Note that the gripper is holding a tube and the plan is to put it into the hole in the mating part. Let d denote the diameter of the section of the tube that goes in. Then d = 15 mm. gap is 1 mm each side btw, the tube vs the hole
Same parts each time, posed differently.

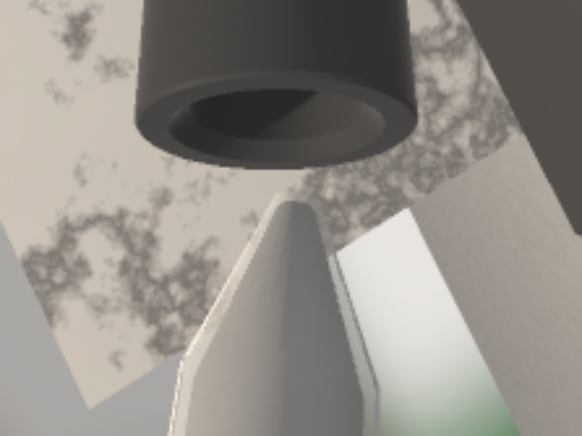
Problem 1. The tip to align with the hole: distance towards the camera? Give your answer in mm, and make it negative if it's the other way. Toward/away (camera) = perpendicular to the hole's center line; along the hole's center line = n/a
-6
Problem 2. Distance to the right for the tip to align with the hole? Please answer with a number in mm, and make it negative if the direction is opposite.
-2

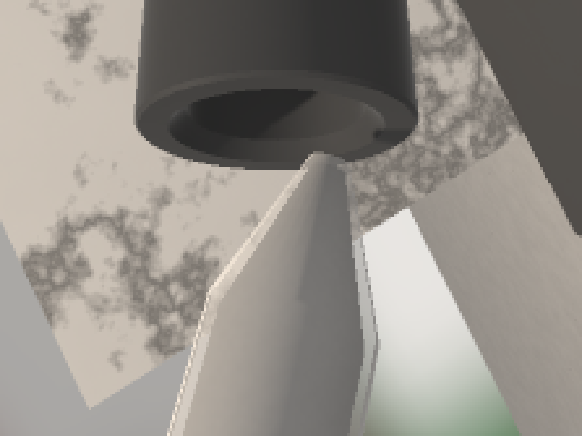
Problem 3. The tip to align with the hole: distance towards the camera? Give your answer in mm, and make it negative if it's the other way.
+1
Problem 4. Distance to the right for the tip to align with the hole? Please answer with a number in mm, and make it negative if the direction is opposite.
-5

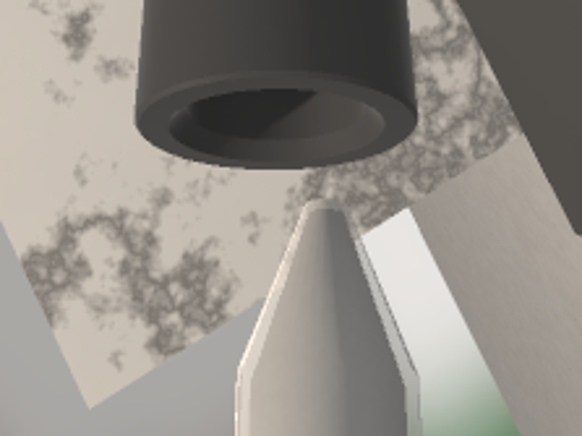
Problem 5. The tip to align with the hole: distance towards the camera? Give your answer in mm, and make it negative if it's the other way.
+2
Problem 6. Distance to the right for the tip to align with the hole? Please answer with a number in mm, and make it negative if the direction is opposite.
-4

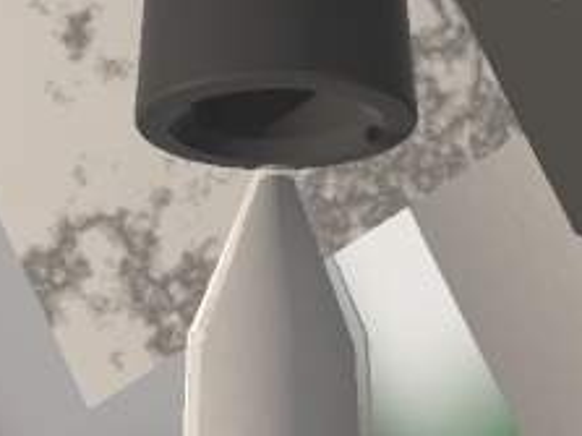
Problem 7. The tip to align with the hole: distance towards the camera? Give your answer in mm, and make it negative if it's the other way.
0
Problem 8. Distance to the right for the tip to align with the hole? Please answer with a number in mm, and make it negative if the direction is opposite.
0

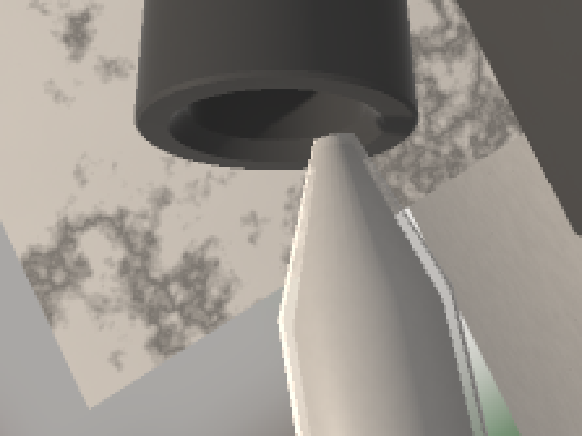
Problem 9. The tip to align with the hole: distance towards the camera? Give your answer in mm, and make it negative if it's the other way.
-2
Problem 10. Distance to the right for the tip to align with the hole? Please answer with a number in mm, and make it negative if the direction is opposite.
-5
